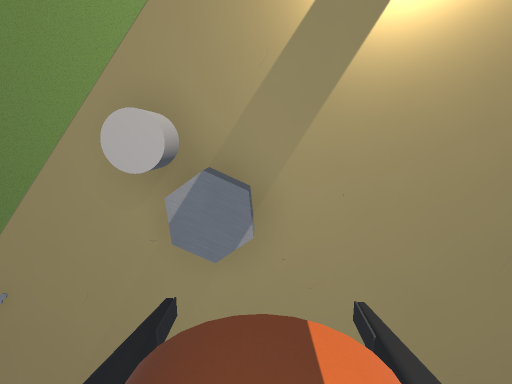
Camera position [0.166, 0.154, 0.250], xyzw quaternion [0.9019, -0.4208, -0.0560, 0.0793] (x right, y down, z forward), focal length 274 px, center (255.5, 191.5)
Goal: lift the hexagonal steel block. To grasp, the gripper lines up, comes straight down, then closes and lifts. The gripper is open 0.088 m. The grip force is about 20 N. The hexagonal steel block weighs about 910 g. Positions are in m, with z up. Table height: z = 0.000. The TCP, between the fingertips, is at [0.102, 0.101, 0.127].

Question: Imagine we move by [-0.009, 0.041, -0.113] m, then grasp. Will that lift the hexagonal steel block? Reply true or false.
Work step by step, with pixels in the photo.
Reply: Open fingertips: [174, 210] and [272, 211]
Their height above the table: 0.014 m
Way in: a finger hits the hexagonal steel block at [170, 219].
Answer: false
